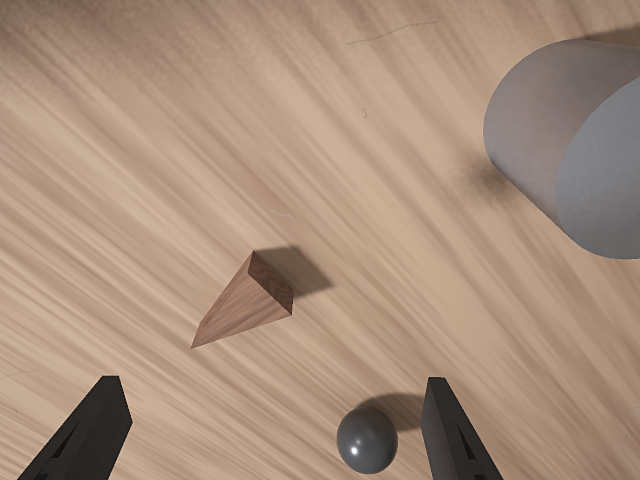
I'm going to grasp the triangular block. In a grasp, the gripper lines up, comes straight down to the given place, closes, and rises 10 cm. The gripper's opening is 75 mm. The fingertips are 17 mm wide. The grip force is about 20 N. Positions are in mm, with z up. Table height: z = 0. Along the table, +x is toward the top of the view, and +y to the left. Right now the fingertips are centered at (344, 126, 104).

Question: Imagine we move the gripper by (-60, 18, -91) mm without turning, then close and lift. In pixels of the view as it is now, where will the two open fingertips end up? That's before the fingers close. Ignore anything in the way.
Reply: (186, 337) and (335, 337)

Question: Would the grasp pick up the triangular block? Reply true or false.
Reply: true

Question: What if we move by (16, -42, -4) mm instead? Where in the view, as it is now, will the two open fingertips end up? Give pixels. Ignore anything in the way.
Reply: (294, 340) and (603, 342)

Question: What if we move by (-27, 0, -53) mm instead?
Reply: (194, 338) and (386, 339)

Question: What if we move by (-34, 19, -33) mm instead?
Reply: (130, 392) and (340, 393)

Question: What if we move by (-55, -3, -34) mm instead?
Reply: (200, 427) and (395, 428)

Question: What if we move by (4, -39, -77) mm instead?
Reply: (295, 239) and (480, 240)
